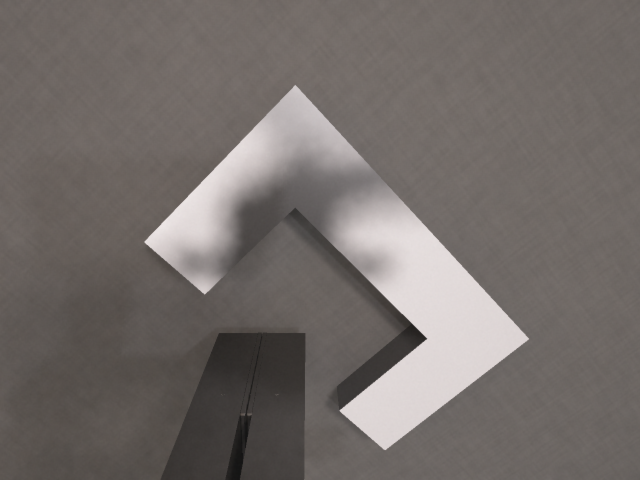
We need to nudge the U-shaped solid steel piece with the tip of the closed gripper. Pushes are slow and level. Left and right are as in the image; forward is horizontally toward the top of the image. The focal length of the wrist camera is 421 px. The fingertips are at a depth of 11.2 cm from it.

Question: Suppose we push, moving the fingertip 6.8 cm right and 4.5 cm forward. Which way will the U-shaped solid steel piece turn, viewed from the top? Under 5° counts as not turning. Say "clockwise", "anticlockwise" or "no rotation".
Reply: anticlockwise
